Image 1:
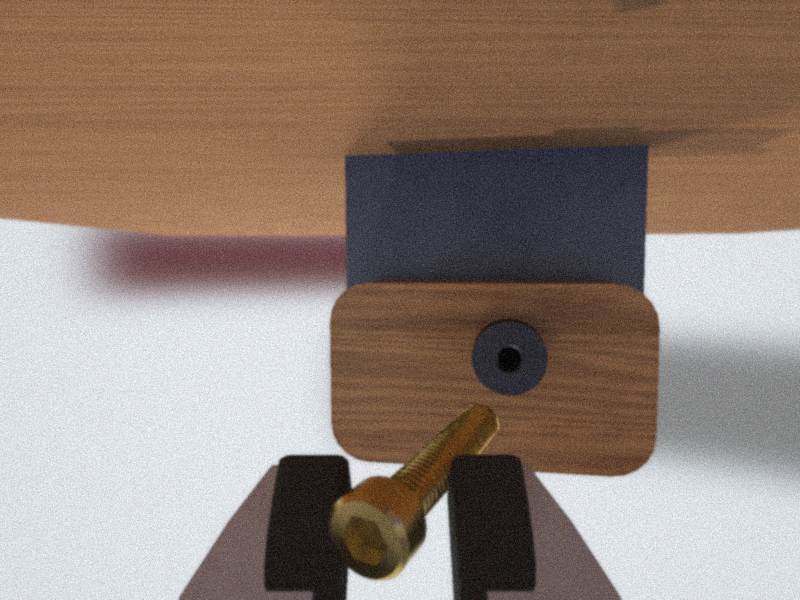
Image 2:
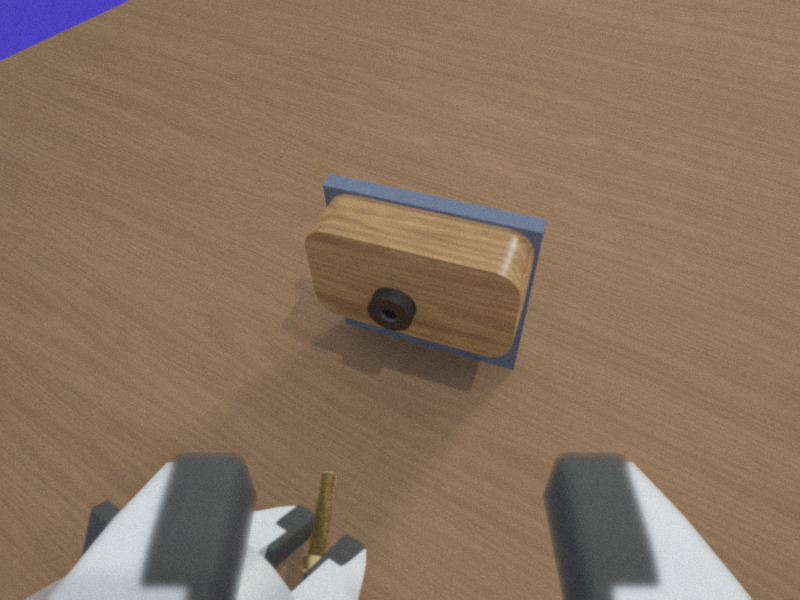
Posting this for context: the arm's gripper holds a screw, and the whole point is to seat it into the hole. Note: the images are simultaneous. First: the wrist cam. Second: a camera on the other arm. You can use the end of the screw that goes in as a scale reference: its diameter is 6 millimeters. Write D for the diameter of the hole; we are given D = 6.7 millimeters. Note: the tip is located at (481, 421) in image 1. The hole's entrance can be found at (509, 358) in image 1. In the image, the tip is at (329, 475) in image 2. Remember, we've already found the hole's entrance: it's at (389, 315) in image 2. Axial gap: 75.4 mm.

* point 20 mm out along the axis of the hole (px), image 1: (510, 373)
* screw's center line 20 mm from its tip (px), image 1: (428, 475)
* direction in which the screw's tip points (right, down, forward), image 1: [0.45, -0.14, 0.88]
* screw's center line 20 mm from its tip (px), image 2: (320, 528)
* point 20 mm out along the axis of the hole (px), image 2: (372, 350)
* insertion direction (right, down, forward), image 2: [0.35, -0.72, 0.60]
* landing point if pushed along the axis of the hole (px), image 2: (400, 323)
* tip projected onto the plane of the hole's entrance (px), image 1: (490, 346)
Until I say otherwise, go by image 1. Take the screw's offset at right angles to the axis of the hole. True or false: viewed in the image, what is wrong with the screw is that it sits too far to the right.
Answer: False
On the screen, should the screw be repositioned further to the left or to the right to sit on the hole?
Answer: It should be repositioned further to the right.
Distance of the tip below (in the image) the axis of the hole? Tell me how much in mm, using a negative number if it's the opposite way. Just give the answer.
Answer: -3.5
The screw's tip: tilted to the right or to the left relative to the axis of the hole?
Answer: right
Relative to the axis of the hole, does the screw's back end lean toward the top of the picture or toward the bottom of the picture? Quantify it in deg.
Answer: down, 4°
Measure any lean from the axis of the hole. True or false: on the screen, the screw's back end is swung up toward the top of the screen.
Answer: False
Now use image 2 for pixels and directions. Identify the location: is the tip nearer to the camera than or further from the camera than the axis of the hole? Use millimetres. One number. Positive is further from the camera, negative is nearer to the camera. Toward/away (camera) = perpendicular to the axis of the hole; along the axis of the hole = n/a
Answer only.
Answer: 1.8
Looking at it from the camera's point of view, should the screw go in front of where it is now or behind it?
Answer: front
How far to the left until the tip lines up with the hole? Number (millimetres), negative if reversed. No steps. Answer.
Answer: 6.1
